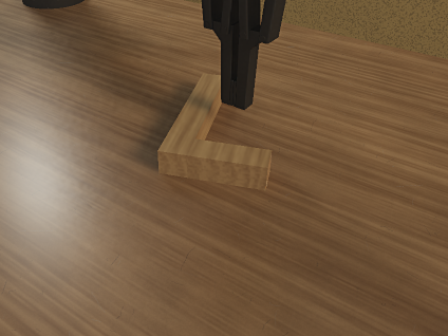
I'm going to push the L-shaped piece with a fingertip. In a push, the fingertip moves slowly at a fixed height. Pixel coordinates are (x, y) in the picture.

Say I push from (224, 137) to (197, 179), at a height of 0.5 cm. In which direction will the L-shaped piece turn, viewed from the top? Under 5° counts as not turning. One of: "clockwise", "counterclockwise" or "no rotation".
clockwise
